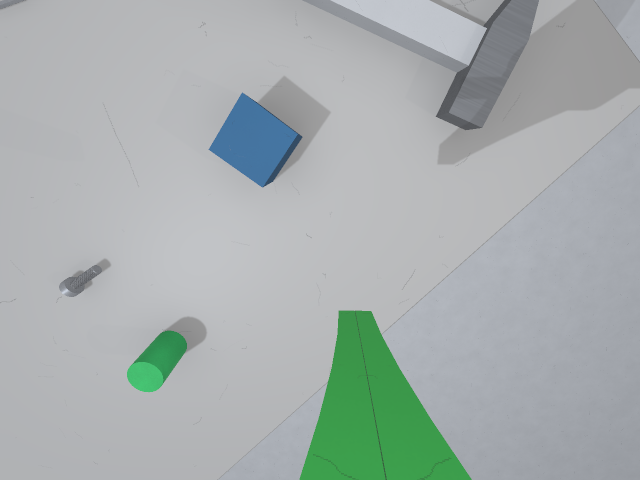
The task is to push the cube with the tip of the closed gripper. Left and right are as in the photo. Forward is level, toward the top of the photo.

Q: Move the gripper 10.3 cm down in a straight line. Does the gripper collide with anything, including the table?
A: No
